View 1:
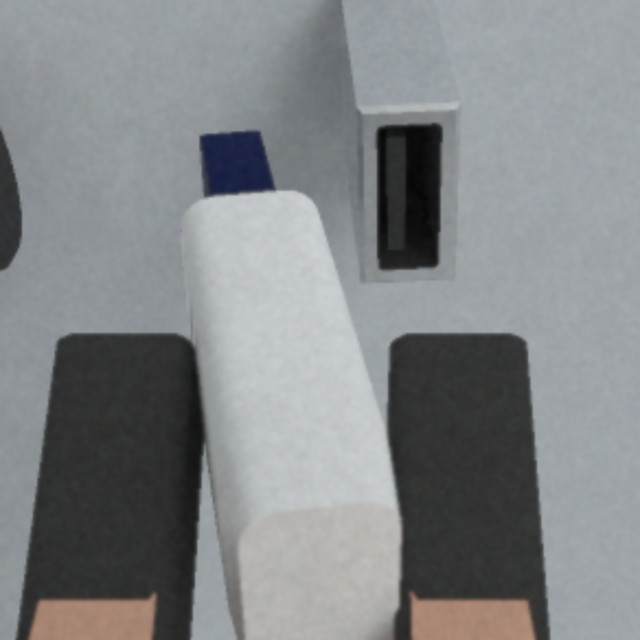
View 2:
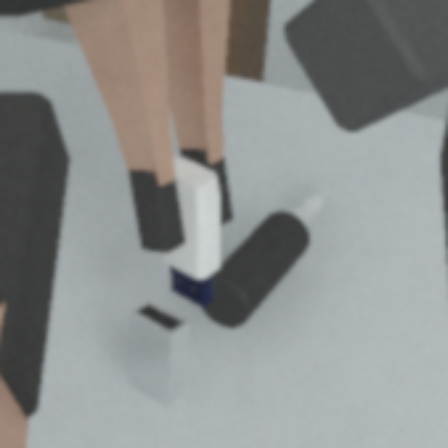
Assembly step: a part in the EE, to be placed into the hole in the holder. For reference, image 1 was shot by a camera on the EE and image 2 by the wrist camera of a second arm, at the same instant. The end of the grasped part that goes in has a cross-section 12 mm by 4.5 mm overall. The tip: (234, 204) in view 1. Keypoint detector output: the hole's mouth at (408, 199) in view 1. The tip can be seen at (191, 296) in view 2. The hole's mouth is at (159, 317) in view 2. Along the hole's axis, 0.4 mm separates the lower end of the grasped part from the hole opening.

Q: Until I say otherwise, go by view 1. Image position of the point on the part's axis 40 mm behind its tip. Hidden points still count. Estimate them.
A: (315, 576)
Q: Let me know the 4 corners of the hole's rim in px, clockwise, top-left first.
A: (376, 125), (442, 122), (439, 267), (377, 271)
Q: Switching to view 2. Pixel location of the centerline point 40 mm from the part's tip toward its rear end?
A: (188, 179)
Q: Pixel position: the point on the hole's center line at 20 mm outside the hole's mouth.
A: (162, 256)
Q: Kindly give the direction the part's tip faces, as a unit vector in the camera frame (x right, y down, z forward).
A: [-0.04, 0.80, 0.59]
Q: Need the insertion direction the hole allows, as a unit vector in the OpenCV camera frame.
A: [-0.11, 0.85, 0.52]
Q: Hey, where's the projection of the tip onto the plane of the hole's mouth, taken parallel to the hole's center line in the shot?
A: (191, 297)
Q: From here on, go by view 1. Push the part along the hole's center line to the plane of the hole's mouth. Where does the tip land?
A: (234, 201)
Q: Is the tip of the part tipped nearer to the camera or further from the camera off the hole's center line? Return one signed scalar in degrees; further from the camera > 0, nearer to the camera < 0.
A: -1
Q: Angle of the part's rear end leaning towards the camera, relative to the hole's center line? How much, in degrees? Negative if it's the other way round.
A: -1
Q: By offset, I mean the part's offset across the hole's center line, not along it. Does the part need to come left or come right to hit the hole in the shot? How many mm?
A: Right, 13.2 mm
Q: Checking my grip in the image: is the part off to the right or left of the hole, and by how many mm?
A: Left, 13.2 mm
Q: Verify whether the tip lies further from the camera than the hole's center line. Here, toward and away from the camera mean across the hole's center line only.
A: No
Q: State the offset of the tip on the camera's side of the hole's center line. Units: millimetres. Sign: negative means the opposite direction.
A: 1.1
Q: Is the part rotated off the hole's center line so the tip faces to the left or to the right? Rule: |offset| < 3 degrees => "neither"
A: Left
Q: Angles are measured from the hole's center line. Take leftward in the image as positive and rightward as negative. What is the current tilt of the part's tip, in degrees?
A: 6°
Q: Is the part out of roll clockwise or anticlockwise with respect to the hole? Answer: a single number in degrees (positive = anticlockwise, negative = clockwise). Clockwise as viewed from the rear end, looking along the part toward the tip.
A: -1
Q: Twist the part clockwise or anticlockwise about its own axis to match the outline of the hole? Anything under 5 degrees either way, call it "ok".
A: ok
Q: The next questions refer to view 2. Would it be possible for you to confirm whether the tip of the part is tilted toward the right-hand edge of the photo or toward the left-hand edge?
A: It is tilted toward the right-hand edge.
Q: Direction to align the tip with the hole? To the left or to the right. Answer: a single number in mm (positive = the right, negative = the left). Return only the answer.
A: -8.6
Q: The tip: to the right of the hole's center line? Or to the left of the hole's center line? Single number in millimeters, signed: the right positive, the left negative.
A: 8.6
